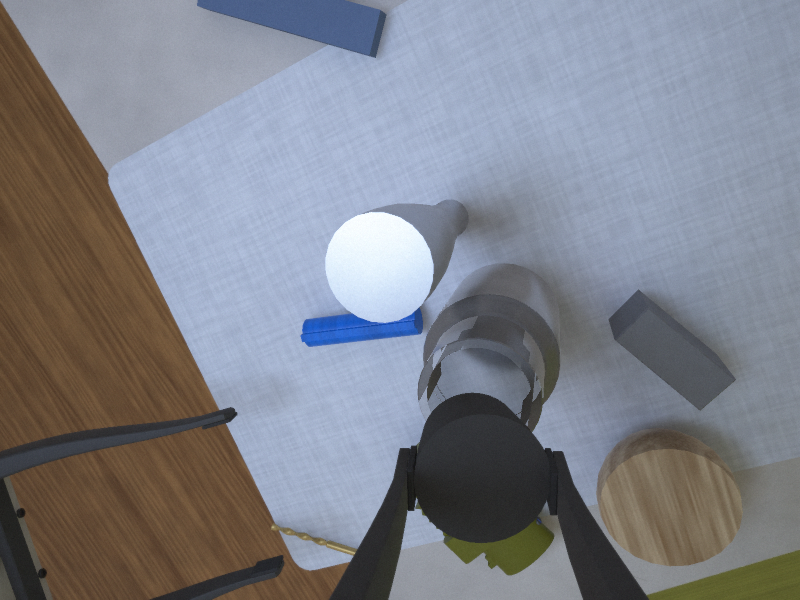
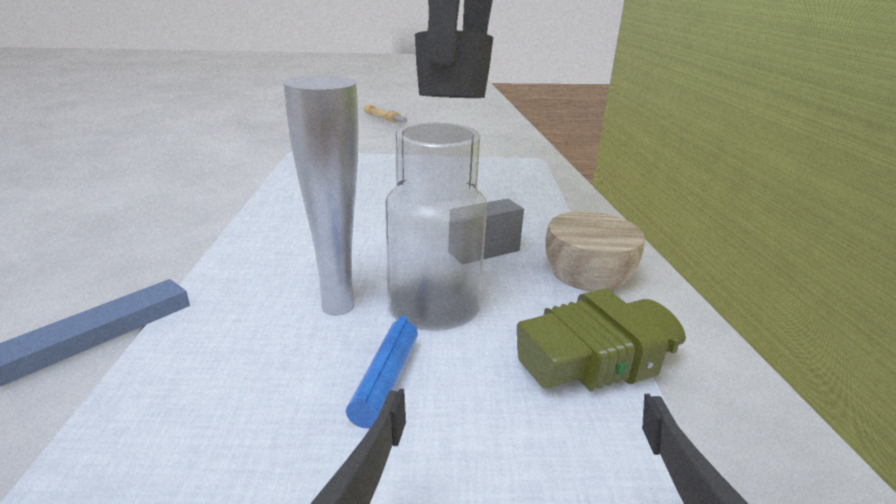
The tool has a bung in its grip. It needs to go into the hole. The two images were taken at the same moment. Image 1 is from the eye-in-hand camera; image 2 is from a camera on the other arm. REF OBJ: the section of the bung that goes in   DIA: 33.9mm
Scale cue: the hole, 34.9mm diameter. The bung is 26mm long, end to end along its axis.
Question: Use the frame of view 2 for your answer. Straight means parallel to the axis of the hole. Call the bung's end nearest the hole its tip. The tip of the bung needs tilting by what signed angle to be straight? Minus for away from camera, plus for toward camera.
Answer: -15°
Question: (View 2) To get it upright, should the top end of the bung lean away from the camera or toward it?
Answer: toward
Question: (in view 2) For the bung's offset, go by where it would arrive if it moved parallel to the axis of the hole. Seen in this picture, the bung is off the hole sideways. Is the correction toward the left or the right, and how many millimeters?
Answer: Toward the left, 6.0 mm
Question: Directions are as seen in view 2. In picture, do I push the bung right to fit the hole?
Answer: No
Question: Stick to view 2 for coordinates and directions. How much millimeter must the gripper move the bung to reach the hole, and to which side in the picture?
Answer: 6.0 mm to the left
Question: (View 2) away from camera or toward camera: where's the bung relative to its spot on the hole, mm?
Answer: toward camera, 2.2 mm
